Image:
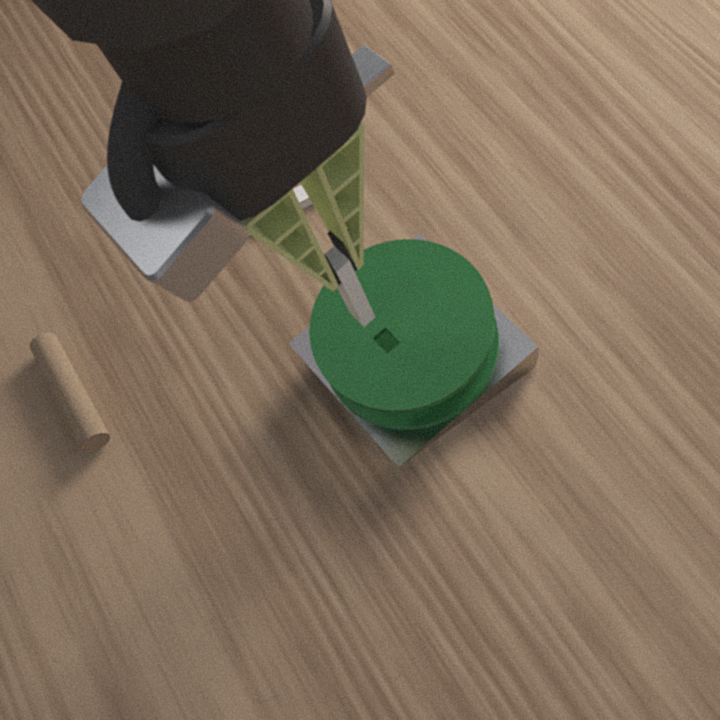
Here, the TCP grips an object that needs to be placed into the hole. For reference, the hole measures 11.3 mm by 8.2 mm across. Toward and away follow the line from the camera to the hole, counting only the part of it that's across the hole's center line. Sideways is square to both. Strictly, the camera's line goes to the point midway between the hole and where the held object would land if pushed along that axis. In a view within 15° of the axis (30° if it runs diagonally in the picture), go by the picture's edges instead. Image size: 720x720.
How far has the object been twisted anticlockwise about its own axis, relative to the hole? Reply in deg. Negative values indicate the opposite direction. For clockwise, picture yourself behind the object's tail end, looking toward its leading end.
1.4
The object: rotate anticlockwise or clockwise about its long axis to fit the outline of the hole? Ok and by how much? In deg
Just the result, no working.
Clockwise, 1.4°
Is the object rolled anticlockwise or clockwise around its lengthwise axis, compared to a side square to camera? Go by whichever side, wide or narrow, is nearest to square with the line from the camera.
Anticlockwise
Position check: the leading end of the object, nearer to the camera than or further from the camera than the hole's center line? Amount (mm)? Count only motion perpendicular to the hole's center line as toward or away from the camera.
Further, 4.6 mm
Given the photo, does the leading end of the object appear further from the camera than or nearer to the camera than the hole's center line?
Further
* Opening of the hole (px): (386, 340)
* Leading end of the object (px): (362, 315)
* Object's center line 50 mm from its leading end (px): (337, 263)
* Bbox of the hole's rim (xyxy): [372, 327, 400, 353]
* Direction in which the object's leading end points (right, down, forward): [0.21, 0.37, 0.90]
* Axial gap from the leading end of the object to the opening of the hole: 24.9 mm
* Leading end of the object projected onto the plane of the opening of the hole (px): (373, 336)
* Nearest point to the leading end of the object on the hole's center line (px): (376, 318)
